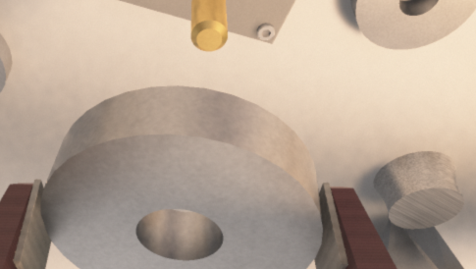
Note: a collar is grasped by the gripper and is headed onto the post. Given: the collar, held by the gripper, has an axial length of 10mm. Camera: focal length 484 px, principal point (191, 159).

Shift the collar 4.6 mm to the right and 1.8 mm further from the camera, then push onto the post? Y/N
No. Swing the collar's tail end 4° to the right and 3° further from the camera, pivoting on its leading end. Then make that move, and slide it straight on.
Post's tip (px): (209, 39)
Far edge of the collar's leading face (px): (187, 257)
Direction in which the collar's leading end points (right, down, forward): [0.09, -0.72, 0.69]
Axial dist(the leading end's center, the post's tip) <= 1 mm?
No
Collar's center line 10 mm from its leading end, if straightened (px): (184, 236)
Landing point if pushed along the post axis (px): (190, 33)
